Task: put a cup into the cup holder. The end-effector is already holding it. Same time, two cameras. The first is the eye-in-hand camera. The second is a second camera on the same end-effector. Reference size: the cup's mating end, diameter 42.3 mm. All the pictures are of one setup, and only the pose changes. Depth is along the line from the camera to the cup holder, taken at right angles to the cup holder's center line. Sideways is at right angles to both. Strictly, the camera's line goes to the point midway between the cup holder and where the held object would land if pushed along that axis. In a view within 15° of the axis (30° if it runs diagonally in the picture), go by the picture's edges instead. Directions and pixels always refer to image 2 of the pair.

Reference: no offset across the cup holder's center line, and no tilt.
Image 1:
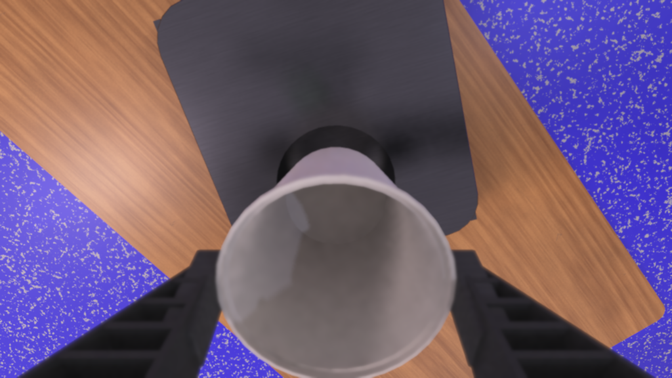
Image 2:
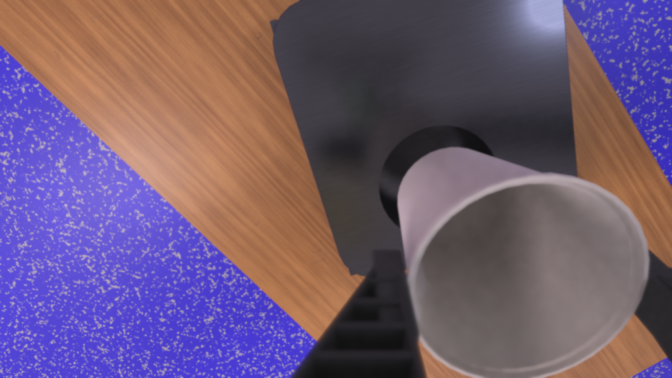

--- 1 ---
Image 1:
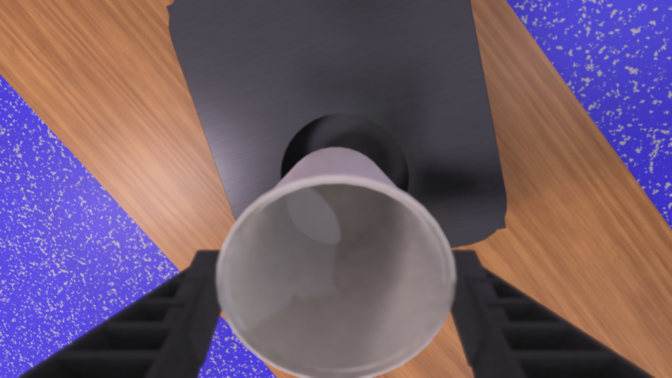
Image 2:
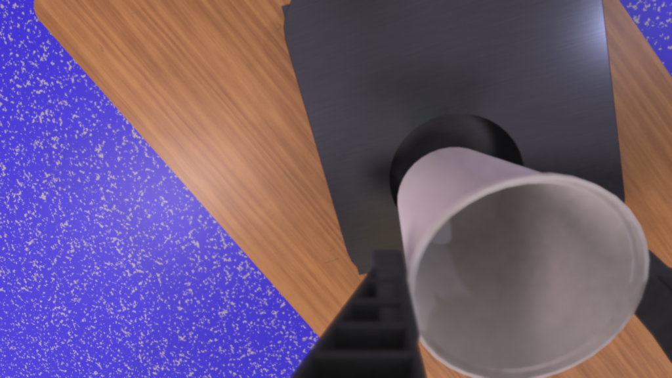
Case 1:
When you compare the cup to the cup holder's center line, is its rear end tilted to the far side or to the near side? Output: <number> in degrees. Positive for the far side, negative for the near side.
7.9
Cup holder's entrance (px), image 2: x=454, y=179

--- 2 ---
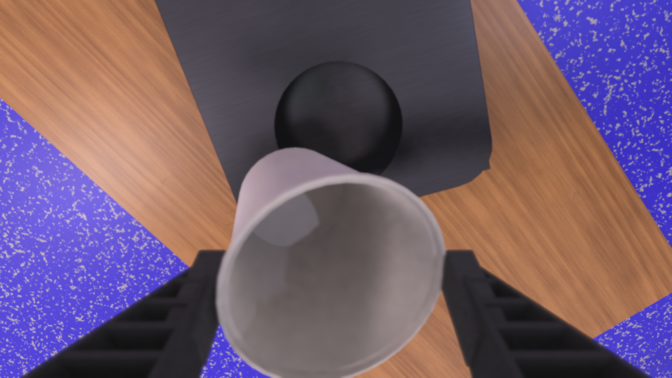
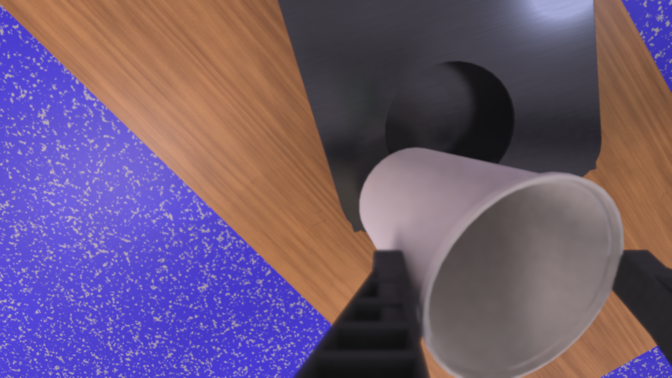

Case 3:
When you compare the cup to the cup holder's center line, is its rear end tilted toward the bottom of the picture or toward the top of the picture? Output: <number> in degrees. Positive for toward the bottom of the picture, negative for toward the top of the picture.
0.3
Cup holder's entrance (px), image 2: x=449, y=129

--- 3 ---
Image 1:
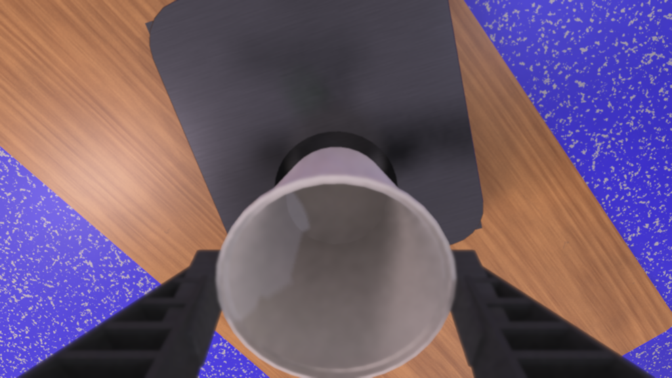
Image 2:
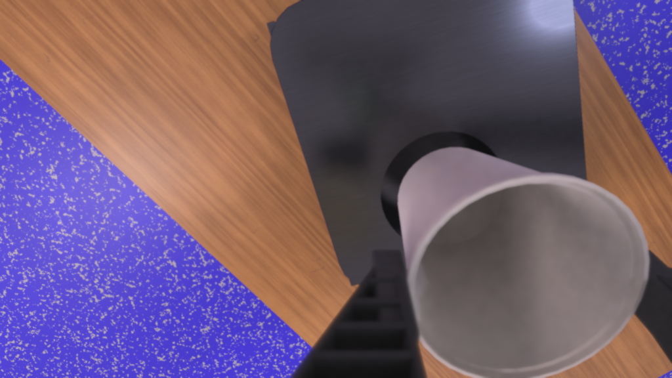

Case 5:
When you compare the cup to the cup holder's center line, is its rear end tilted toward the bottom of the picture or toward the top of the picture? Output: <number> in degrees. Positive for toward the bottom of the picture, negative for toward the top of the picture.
0.1
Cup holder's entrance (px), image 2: x=442, y=192
